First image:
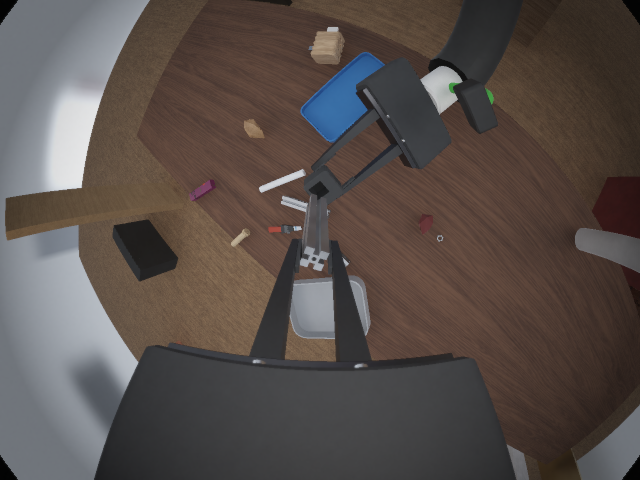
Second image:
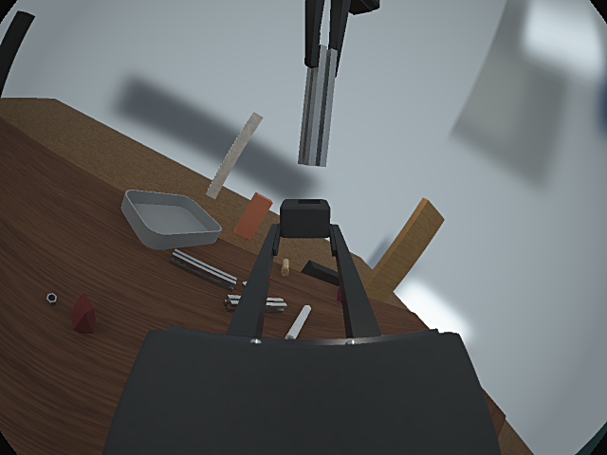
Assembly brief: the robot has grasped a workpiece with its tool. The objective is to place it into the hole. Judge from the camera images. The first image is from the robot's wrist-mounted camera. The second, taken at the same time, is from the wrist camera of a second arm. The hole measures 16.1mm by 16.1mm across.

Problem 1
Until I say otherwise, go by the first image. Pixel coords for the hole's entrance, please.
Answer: (318, 190)
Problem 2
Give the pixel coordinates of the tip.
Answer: (316, 202)
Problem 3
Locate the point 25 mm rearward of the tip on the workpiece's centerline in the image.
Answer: (315, 213)
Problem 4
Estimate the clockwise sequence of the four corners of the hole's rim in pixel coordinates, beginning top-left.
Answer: (308, 189), (320, 180), (329, 191), (317, 200)
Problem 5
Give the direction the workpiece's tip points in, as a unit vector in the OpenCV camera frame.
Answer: [0.00, -0.52, 0.86]
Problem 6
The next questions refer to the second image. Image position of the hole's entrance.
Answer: (309, 201)
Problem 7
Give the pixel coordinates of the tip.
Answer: (311, 165)
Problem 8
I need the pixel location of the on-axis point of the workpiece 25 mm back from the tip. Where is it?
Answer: (315, 131)
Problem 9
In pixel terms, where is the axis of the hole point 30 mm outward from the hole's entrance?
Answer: (309, 160)
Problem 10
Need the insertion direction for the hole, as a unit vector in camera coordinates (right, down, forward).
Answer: [-0.01, 0.95, 0.30]
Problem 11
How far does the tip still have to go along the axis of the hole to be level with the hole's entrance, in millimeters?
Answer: 26.4 mm
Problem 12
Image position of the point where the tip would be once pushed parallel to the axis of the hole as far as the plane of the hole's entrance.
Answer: (311, 200)
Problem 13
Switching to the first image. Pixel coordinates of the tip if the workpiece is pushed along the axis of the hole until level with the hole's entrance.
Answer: (315, 191)
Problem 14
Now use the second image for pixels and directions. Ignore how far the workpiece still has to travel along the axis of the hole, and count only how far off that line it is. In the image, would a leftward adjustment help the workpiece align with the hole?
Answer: Yes
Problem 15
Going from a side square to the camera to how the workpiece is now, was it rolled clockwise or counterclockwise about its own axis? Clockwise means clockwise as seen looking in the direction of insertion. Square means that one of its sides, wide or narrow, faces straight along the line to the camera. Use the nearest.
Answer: Counterclockwise
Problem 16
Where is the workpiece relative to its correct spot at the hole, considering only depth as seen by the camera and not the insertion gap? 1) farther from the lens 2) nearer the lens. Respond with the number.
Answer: 1
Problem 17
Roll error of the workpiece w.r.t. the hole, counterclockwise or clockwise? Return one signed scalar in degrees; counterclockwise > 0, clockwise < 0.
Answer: 31
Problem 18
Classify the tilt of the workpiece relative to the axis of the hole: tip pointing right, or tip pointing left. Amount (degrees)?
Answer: 5° left
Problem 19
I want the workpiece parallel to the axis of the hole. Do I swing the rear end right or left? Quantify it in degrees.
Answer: 5° left
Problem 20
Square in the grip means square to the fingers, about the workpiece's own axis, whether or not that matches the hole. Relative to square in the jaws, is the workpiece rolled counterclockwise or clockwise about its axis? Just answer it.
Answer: Clockwise
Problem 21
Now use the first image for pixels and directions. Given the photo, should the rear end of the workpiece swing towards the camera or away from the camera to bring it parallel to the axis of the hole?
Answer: Away
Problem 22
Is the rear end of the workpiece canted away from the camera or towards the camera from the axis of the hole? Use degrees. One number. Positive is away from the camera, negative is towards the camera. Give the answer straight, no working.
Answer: -4
